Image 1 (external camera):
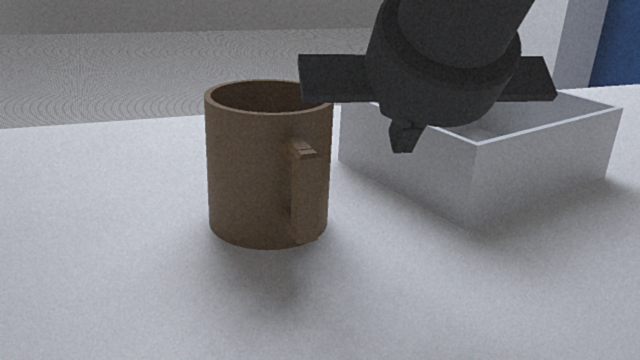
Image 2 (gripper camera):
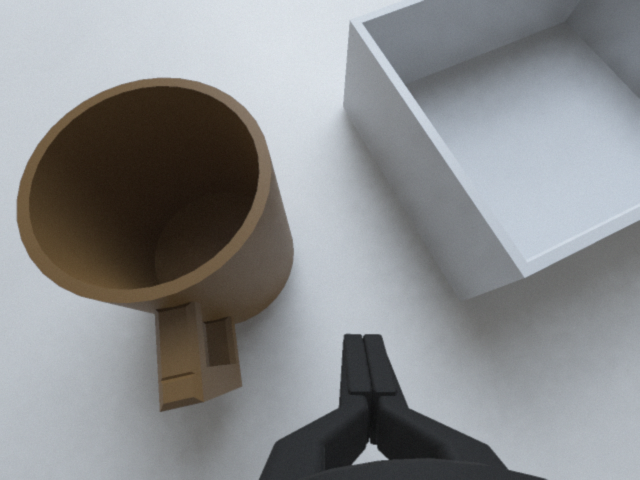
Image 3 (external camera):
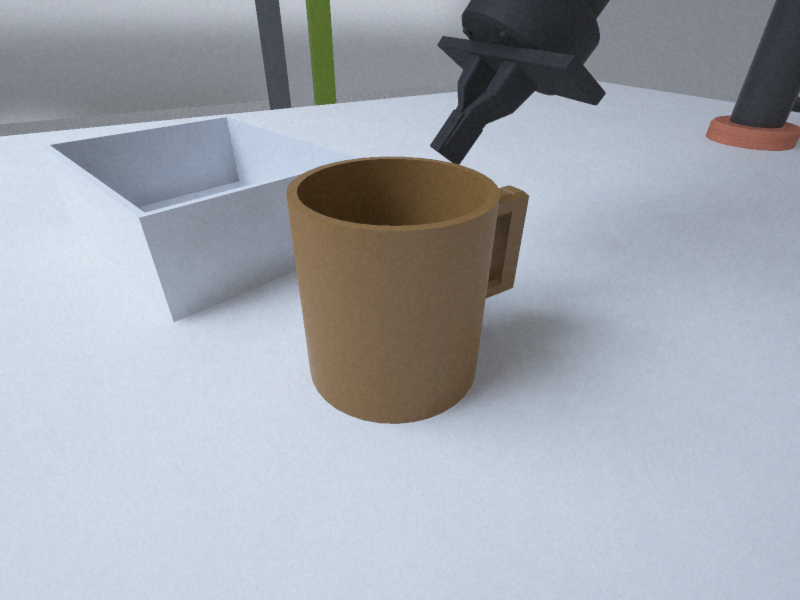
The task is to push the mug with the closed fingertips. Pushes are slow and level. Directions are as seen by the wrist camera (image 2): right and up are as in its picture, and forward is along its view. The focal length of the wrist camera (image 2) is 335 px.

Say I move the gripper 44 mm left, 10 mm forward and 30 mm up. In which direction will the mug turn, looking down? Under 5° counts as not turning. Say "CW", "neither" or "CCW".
neither

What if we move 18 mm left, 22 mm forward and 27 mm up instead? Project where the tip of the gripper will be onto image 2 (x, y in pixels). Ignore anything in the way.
(300, 256)

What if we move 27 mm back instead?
(378, 405)

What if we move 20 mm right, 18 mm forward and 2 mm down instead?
(416, 343)
